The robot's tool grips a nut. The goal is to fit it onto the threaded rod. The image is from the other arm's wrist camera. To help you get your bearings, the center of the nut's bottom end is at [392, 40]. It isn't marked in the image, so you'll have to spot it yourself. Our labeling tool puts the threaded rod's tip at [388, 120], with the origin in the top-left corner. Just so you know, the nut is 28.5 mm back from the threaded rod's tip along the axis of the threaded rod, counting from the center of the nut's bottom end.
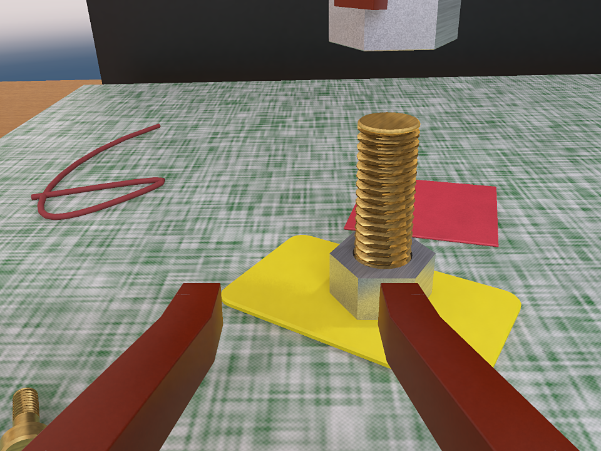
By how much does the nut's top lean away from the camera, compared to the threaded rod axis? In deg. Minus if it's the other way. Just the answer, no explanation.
0

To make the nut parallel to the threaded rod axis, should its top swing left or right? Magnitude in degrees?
0°

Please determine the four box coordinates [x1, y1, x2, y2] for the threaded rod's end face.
[359, 112, 418, 129]

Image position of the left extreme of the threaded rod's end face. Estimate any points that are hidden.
[359, 119]

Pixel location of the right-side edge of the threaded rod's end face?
[418, 121]

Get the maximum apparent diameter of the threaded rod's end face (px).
59 px

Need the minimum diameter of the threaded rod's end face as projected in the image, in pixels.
17 px

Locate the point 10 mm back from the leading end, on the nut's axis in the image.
[394, 9]

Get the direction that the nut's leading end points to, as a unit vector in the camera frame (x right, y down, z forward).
[0.03, 0.89, 0.46]

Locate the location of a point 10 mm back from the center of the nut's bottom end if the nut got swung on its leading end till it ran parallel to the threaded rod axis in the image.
[394, 9]

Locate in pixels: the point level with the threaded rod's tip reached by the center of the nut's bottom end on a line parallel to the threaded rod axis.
[388, 120]

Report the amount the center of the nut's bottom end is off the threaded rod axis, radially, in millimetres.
0.1 mm
